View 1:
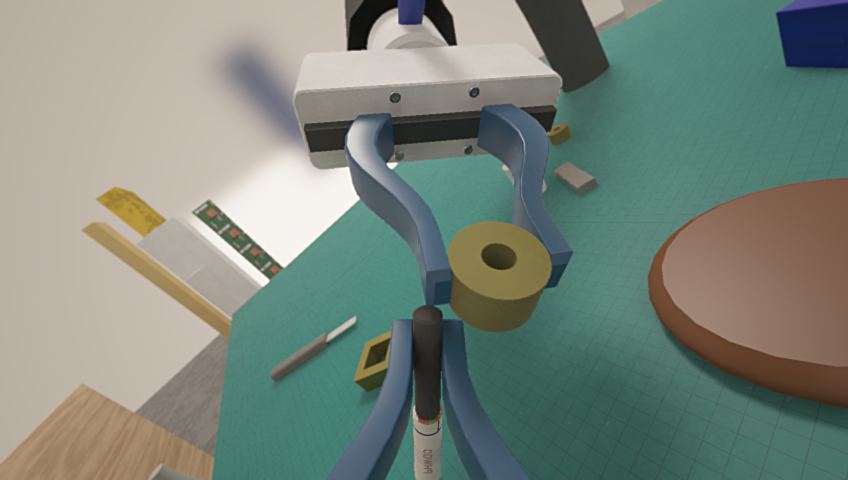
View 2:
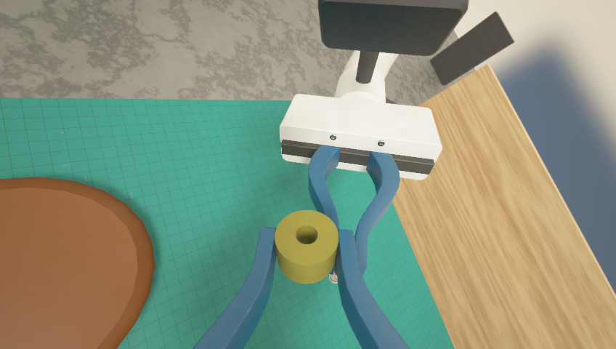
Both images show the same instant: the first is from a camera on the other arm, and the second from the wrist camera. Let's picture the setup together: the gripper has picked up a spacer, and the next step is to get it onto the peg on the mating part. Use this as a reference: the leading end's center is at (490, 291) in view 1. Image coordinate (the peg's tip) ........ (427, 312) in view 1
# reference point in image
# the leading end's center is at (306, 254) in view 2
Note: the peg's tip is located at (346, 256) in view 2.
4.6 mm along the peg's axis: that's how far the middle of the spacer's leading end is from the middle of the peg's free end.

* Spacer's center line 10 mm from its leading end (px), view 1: (495, 270)
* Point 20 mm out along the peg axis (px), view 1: (427, 250)
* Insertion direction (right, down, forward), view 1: [0.00, 0.91, 0.42]
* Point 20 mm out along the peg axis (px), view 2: (351, 247)
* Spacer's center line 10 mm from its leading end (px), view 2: (306, 242)
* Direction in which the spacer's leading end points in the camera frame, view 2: [-0.03, 0.76, 0.65]
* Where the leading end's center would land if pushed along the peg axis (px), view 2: (306, 256)
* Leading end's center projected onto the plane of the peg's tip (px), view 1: (488, 304)

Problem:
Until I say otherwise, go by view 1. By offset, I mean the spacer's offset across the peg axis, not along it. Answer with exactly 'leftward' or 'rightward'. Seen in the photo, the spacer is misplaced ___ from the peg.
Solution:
rightward

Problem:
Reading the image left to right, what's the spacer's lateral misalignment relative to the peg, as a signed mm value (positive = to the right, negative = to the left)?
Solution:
+18 mm

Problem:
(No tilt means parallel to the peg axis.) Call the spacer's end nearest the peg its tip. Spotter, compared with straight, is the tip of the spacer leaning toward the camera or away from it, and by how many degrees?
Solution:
Away from the camera, 20°

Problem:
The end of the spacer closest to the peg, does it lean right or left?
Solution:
It leans left.

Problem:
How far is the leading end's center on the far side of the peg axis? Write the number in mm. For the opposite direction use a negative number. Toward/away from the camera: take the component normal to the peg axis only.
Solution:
6

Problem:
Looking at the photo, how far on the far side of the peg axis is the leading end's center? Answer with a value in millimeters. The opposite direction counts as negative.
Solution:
6
